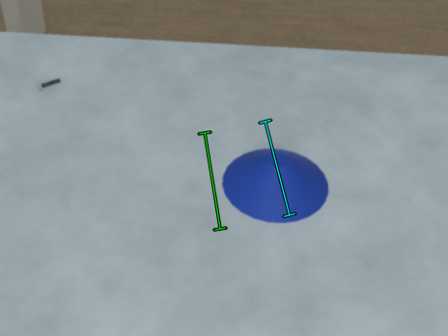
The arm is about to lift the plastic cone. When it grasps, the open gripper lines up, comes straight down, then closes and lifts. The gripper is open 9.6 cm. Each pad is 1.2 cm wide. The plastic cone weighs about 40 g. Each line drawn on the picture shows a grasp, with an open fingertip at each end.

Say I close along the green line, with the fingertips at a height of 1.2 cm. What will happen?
The fingers miss it, and close on air.
